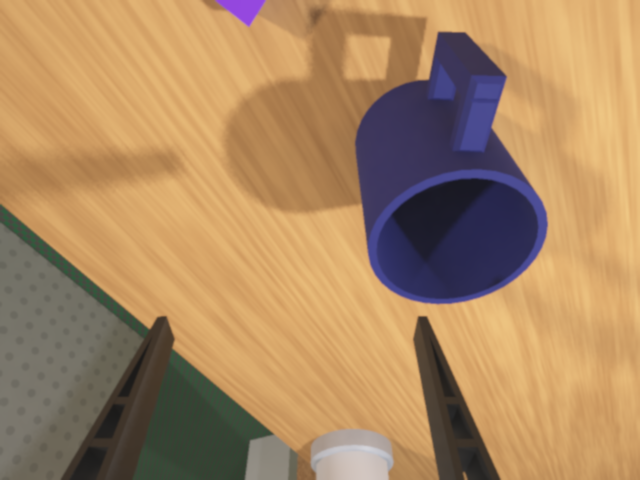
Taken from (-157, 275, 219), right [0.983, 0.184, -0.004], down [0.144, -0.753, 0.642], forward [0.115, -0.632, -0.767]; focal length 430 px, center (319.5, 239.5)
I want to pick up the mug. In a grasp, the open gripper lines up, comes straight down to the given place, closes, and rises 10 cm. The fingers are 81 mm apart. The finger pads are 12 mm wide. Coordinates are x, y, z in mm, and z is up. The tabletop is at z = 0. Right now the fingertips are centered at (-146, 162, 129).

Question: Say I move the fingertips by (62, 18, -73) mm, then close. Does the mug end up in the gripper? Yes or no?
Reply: Yes

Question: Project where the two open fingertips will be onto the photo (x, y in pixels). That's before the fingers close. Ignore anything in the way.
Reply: (352, 189) and (532, 189)

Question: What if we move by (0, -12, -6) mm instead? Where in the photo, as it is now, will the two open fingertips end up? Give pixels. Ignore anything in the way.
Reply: (176, 336) and (401, 336)

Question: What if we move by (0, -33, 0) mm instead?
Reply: (174, 381) and (387, 381)
